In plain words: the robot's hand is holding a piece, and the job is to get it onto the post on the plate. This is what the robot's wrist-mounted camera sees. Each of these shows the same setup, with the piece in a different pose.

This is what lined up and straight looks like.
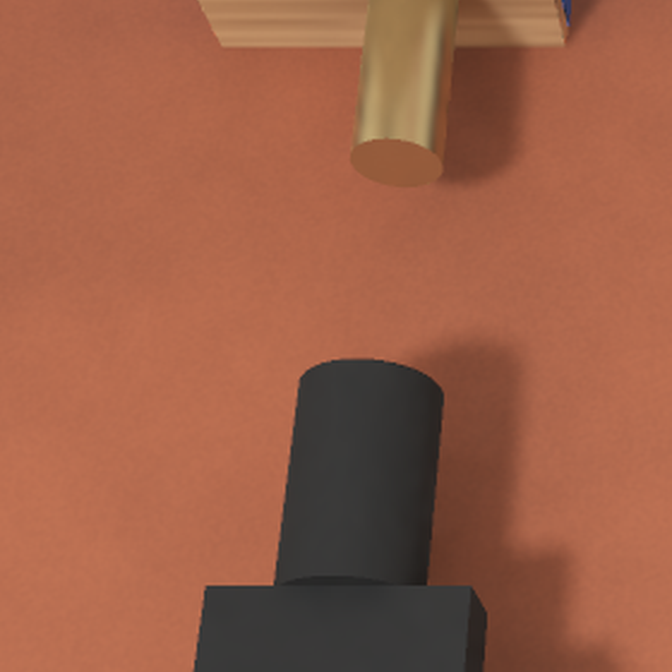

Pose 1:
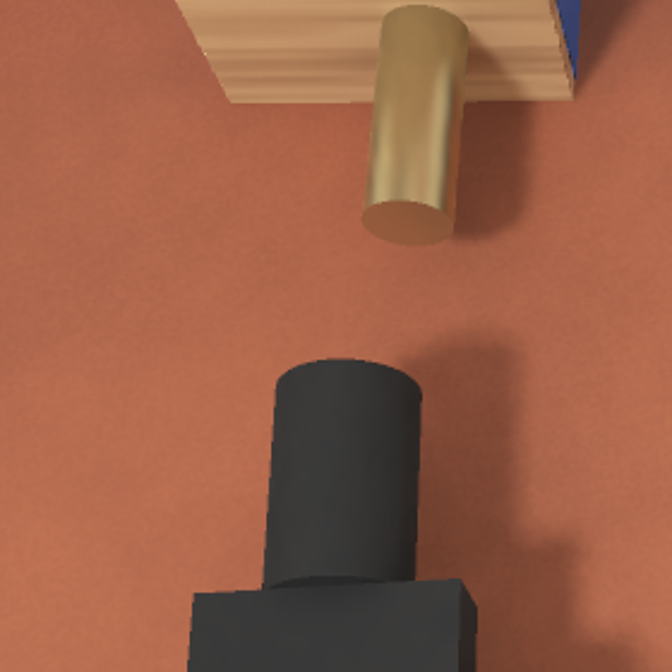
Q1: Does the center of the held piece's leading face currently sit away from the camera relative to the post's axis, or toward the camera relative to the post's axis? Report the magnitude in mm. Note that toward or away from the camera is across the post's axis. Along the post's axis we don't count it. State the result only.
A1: 2.8 mm toward
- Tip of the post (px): (407, 223)

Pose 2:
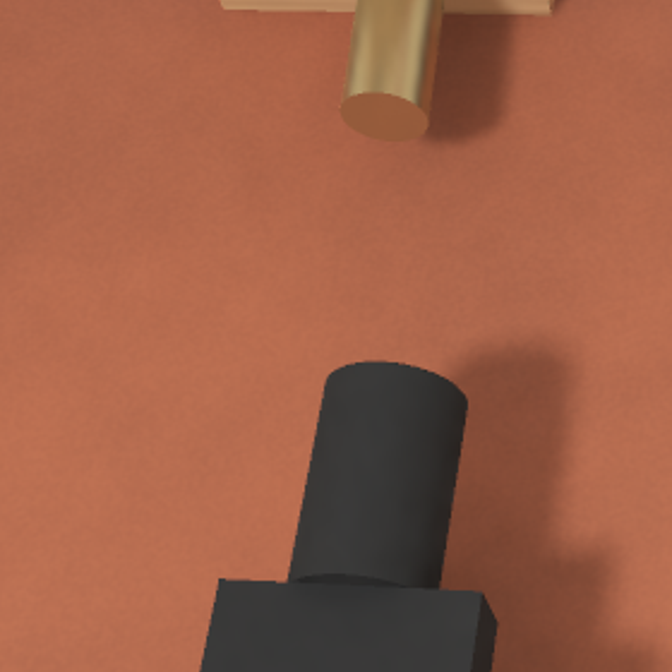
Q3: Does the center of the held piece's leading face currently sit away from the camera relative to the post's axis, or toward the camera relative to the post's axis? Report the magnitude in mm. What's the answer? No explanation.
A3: 7.4 mm toward
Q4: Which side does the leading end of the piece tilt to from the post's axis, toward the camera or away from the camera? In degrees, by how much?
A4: 1° away
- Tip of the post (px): (384, 117)
